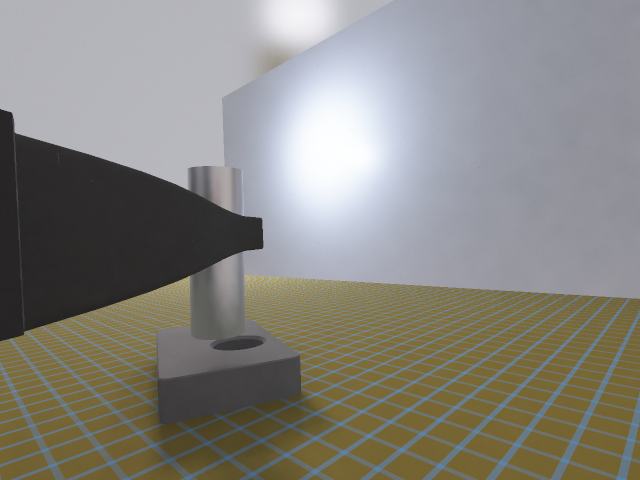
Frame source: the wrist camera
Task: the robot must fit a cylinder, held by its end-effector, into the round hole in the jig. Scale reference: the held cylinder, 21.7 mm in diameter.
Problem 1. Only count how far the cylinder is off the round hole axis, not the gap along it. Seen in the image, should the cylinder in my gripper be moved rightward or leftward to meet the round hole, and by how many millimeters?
Rightward, 8.5 mm

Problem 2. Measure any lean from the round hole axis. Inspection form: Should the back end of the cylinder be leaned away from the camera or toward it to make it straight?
The back end should be leaned 3.2° away from the camera.

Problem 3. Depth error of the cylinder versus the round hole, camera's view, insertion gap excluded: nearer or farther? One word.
nearer

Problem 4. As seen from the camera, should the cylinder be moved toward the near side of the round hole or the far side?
far

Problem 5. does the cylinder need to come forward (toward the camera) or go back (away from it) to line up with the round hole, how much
back, 23.5 mm
